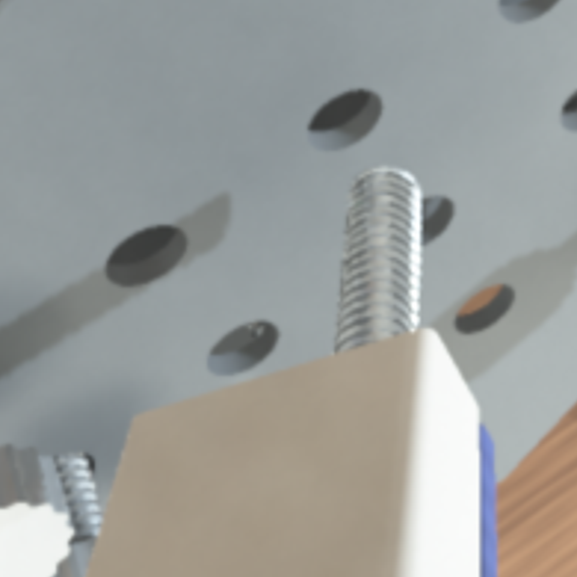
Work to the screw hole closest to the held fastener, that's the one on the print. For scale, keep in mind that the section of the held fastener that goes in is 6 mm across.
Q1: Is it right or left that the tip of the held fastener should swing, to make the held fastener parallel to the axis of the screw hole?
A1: left
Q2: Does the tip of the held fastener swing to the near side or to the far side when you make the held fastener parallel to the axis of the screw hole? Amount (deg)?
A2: near side, 18 degrees
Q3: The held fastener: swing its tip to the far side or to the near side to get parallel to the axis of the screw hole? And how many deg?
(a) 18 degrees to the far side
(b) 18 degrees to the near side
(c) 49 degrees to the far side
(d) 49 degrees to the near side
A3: b
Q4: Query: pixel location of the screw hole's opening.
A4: (345, 120)
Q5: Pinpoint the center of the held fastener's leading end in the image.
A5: (385, 192)
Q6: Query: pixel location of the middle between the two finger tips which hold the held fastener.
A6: (392, 557)
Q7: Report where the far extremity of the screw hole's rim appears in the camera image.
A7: (357, 142)
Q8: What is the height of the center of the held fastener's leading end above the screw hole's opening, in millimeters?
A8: 8.0 mm
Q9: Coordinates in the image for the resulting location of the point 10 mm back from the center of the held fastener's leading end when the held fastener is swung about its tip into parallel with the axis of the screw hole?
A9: (439, 292)
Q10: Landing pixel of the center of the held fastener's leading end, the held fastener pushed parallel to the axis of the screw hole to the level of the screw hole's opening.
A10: (346, 120)
